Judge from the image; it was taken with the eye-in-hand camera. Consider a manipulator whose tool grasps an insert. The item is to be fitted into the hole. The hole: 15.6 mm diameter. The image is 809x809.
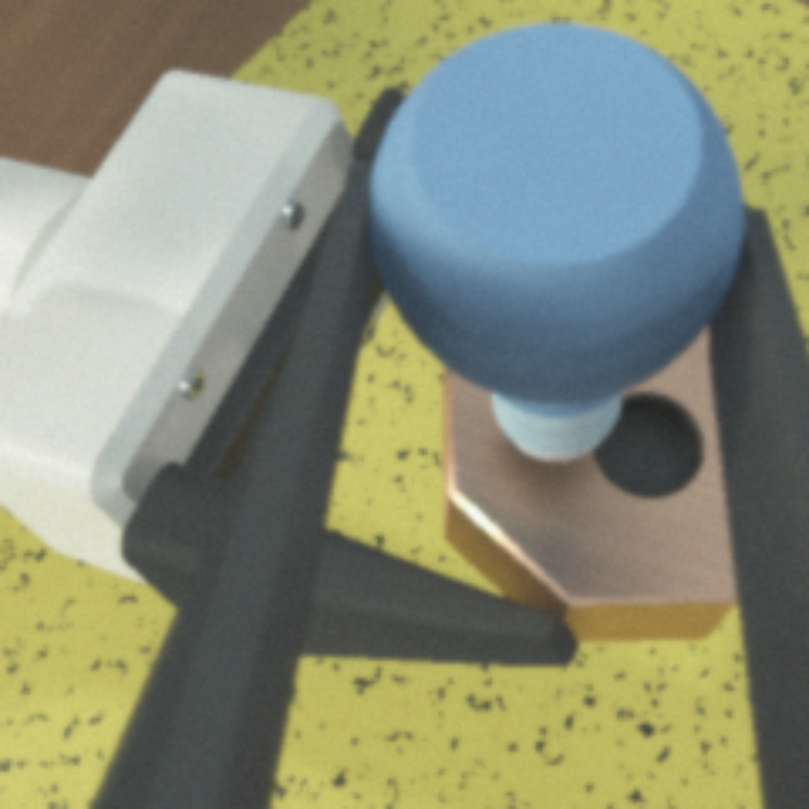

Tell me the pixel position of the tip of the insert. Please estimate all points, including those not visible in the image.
(557, 412)

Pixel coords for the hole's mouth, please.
(648, 444)

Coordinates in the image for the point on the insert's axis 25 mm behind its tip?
(556, 332)

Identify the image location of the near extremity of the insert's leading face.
(541, 458)

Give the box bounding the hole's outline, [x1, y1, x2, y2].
[595, 395, 700, 494]

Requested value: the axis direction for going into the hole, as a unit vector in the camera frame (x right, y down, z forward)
[-0.09, 0.50, 0.86]

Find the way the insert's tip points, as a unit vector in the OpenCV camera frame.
[0.01, 0.52, 0.85]

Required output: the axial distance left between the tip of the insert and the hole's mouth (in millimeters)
7.7 mm

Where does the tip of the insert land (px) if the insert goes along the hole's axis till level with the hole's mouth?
(551, 432)
